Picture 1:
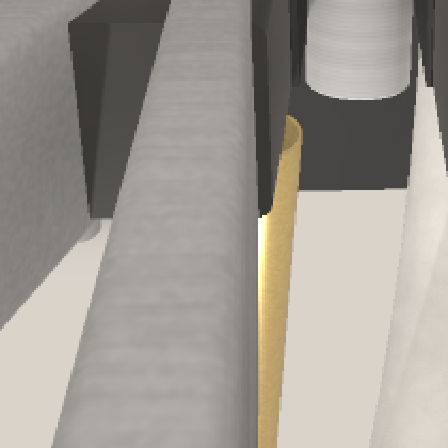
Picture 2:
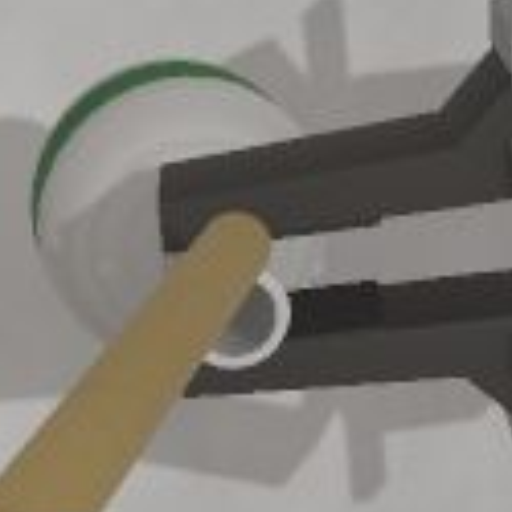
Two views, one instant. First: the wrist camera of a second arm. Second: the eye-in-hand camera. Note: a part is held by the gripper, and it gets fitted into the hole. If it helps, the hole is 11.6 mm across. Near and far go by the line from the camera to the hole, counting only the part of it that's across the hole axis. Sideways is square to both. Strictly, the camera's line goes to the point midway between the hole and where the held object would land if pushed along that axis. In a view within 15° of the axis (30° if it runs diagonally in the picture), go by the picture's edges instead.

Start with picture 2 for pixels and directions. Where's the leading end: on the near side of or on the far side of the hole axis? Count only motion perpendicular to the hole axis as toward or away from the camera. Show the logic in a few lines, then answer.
Picture 2: leading end at (235, 247), hole at (236, 318)
Picture 1: leading end at (269, 133), hole at (357, 82)
Let g be the gap along the axis, d the offset away from picture 2's camera, and s the offset to the right in picture 2
s ≈ 5.0 mm
In picture 2 it looks -8.4 mm out along the axis: 0.35 g + 0.94 d - 0.03 s = -8.4
In picture 1 it looks 7.9 mm out along the axis: 0.94 g + 0.14 d + 0.31 s = 7.9
Solving: g = 8.5 mm, d = -12.0 mm
=> near side
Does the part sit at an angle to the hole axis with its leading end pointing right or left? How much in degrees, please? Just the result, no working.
right, 17°
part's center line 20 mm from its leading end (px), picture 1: (264, 226)
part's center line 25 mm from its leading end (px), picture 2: (197, 298)
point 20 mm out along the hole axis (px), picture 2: (263, 363)
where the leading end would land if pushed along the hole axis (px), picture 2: (225, 231)
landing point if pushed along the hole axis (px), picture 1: (270, 79)
